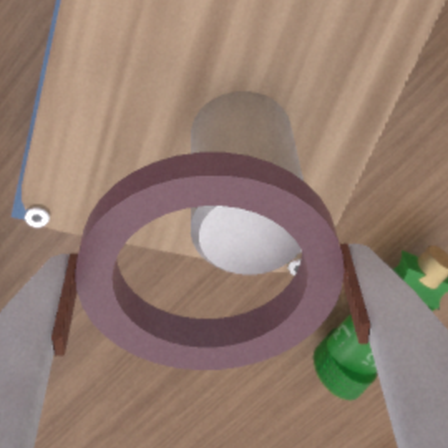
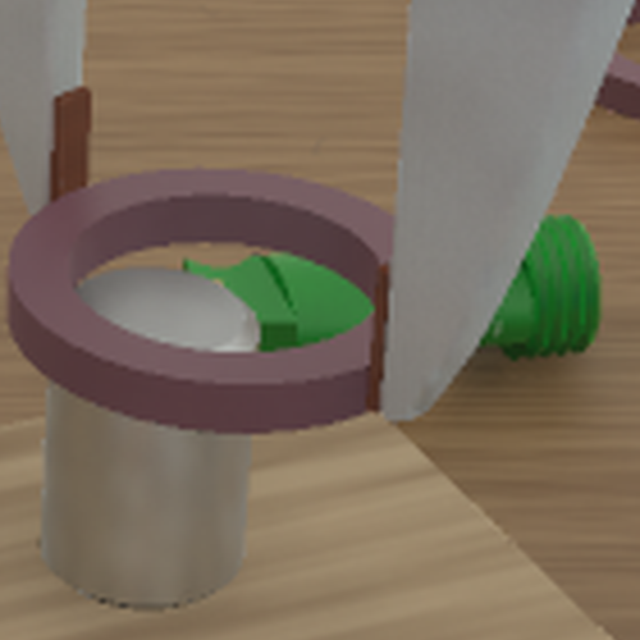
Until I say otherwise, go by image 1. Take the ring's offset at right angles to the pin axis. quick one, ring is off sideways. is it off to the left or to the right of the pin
to the left
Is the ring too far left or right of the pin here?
left
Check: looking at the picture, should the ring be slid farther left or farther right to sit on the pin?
Farther right
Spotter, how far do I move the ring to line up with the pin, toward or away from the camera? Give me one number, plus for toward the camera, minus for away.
+1.9 mm
